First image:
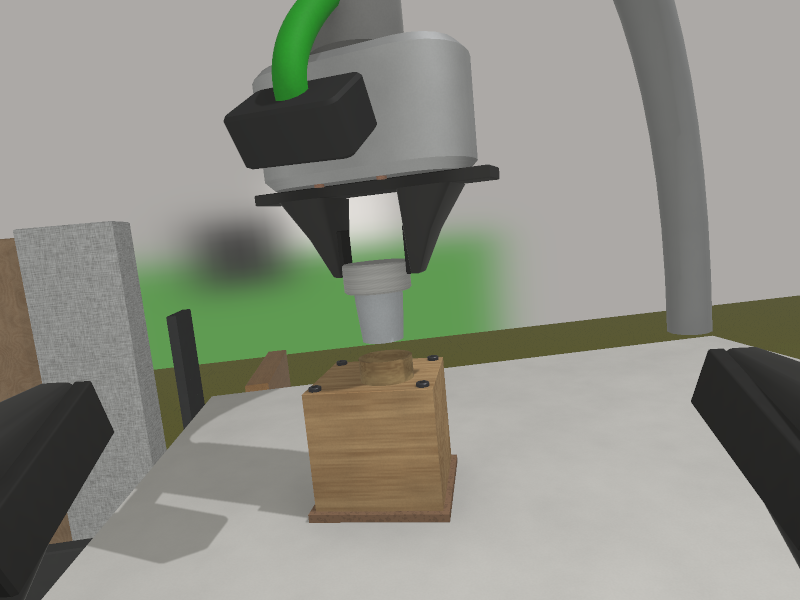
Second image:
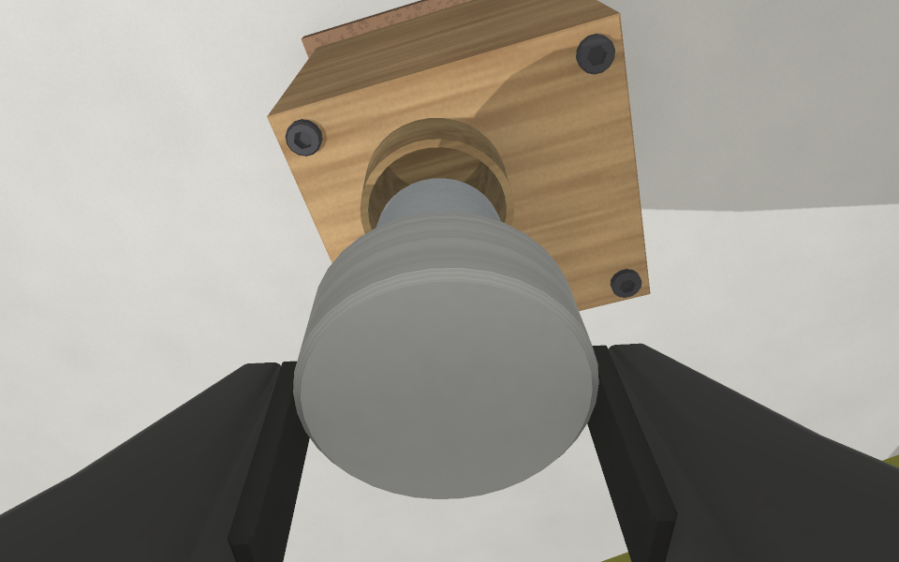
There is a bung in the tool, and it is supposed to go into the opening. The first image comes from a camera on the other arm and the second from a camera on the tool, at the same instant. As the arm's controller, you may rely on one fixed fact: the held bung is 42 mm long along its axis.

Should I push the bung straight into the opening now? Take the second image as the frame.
Yes. It's lined up and straight, so slide it straight in.

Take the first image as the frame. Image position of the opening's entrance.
(385, 356)

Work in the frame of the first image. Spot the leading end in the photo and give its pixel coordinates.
(383, 339)

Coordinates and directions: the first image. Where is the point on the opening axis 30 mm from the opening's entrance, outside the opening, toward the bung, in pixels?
(379, 301)

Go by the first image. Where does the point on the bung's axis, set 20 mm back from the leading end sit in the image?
(379, 302)

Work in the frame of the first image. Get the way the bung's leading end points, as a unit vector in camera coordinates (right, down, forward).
[0.09, 0.99, 0.14]

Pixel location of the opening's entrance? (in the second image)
(437, 213)

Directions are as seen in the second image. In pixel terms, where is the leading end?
(439, 236)

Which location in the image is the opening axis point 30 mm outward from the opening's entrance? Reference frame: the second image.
(442, 304)

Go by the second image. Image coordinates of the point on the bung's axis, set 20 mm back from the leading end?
(442, 300)

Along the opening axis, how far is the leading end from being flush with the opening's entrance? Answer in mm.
9.5 mm

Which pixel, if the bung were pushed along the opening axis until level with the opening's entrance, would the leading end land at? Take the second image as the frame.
(438, 213)

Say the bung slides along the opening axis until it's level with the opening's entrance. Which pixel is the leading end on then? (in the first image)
(384, 356)

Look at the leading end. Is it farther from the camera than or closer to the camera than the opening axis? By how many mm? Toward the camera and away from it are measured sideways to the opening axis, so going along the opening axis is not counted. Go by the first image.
0.1 mm closer
